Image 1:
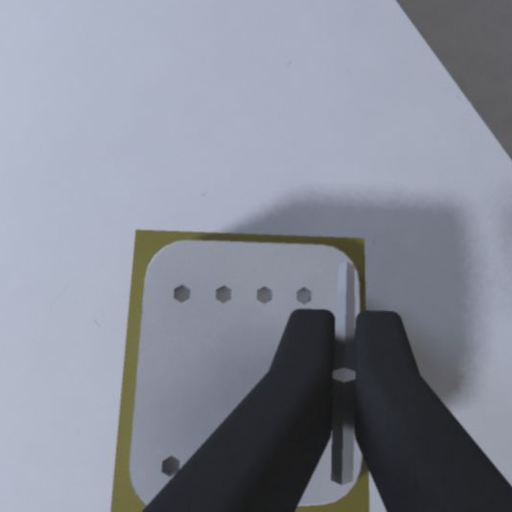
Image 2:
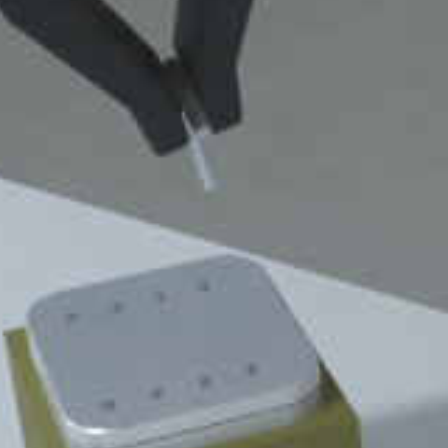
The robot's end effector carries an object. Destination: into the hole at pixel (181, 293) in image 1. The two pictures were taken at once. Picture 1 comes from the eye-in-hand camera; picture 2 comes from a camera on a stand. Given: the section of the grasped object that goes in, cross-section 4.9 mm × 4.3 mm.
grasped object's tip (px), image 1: (346,269)
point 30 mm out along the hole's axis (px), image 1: (181,280)
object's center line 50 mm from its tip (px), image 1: (344,369)
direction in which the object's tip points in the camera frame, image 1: [0.02, -0.23, 0.97]
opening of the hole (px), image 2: (69,318)
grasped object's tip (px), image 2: (211,183)
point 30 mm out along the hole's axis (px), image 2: (52,218)
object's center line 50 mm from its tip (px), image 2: (178,84)
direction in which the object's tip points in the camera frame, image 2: [0.05, 0.47, 0.88]
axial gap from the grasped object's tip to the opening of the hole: 28.2 mm
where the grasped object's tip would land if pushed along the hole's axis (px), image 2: (222,274)
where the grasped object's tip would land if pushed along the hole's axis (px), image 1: (325,282)
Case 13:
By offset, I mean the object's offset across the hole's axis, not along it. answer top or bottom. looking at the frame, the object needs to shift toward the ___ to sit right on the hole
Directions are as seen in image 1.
bottom
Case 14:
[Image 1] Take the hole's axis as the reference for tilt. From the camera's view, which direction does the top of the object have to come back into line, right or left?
Right
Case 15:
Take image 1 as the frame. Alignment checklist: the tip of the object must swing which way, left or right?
left
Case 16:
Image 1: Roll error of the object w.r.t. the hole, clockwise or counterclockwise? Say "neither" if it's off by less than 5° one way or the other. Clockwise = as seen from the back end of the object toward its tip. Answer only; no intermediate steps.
neither
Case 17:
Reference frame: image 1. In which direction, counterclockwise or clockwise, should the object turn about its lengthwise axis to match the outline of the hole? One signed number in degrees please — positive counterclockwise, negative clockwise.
-2
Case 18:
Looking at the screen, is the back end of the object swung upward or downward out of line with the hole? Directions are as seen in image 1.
downward
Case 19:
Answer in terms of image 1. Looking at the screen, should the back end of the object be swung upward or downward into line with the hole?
upward
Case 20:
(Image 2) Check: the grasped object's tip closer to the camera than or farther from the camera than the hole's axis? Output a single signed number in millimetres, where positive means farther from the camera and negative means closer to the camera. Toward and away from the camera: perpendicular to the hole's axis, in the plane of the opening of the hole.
11.2
